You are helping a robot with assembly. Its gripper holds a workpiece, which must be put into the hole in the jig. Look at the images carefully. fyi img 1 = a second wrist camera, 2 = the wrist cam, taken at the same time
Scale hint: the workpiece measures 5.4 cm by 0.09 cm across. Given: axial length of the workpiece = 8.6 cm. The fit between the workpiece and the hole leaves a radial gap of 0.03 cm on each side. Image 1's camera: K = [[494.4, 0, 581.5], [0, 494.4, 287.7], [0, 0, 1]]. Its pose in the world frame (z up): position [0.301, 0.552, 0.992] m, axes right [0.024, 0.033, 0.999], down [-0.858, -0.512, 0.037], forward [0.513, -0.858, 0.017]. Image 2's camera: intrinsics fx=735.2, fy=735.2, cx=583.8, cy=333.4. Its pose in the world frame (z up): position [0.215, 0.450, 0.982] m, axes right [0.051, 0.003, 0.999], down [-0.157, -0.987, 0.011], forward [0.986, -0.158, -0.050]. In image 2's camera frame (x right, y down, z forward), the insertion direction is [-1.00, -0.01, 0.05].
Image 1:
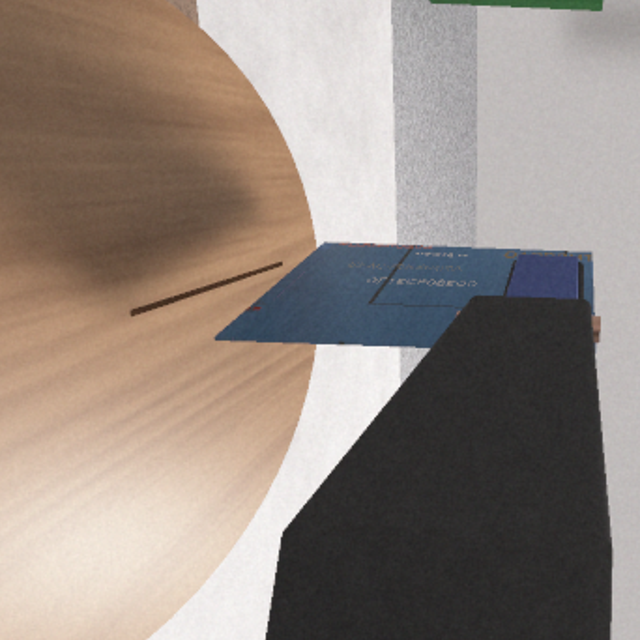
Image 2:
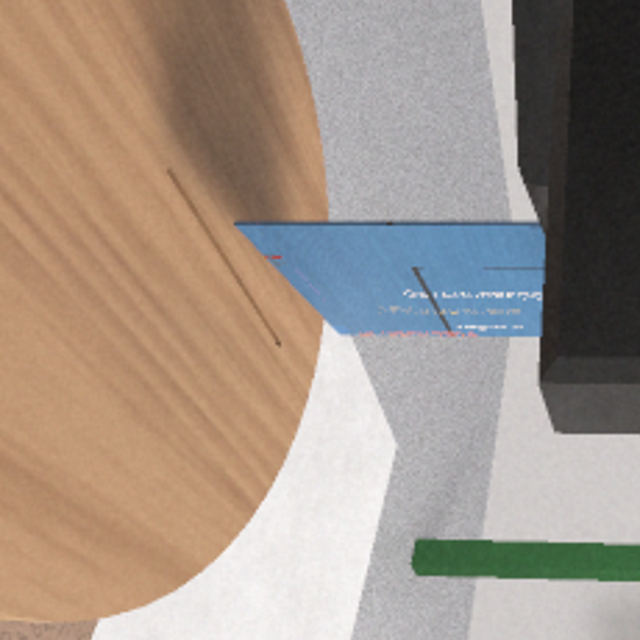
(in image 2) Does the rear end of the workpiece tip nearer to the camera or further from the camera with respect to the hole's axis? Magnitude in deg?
0 deg
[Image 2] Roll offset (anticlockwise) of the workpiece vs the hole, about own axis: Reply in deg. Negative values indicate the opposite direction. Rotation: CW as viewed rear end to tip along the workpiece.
+15
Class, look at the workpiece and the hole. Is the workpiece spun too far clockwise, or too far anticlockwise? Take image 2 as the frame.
anticlockwise
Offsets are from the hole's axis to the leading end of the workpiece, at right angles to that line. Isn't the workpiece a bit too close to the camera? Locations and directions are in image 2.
No
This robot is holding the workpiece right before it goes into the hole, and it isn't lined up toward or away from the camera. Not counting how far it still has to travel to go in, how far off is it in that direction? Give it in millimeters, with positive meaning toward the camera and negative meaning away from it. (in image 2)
-3.5 mm
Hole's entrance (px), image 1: (221, 283)
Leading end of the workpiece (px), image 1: (278, 282)
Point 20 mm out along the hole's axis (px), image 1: (298, 286)
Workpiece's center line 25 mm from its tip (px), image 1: (371, 285)
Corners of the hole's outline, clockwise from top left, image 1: (133, 309), (280, 261), (281, 266), (134, 315)
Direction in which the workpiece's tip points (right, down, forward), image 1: [-1.00, -0.04, -0.02]
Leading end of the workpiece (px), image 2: (294, 286)
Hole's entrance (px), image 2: (231, 269)
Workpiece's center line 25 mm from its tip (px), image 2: (410, 287)
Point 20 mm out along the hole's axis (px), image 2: (325, 270)
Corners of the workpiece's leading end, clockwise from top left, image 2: (237, 224), (337, 329), (337, 332), (236, 228)
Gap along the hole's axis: 11.8 mm
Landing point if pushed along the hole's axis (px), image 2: (241, 286)
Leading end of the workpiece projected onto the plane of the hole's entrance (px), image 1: (234, 280)
